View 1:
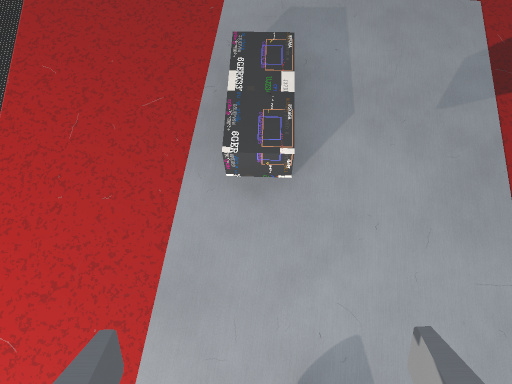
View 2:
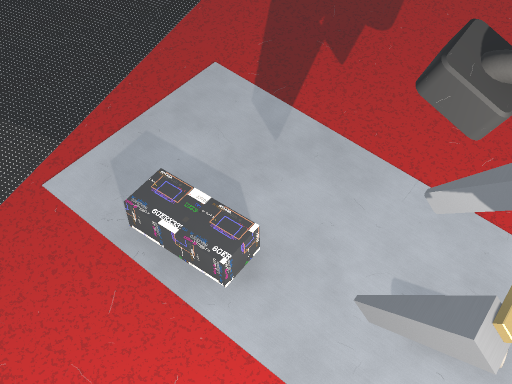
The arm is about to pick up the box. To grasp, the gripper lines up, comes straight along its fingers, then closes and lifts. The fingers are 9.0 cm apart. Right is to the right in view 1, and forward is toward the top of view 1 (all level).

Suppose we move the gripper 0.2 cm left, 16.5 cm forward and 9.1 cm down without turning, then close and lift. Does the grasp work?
Yes.

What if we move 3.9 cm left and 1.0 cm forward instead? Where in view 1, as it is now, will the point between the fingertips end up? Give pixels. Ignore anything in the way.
(141, 313)

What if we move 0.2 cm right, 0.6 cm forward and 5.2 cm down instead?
(269, 340)

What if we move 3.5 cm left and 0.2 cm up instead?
(148, 346)

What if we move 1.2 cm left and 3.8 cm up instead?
(211, 334)
